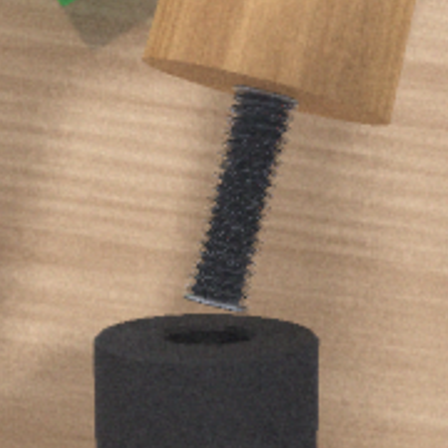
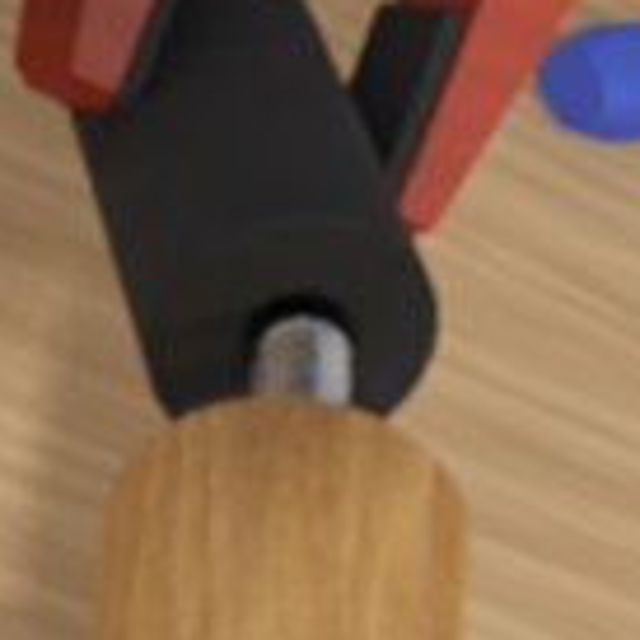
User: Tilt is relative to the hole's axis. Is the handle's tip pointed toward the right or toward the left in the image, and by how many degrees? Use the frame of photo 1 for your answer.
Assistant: Toward the left, 14°
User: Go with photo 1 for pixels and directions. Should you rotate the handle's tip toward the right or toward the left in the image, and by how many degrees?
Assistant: Toward the right, 14°
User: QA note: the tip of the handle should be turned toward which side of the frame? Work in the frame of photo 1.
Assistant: Right
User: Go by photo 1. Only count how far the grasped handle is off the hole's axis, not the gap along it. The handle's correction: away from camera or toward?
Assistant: Away from the camera.
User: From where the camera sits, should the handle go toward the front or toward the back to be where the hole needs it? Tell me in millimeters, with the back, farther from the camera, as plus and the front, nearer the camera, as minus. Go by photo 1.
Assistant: +1.1 mm
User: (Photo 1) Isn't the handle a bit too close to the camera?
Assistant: Yes
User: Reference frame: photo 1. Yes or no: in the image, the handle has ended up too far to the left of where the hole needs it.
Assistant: No
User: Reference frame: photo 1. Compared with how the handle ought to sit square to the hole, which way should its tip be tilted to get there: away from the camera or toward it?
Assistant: Away from the camera
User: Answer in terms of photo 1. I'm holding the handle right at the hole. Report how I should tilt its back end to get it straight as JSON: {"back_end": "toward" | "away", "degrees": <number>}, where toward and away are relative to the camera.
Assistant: {"back_end": "toward", "degrees": 7}
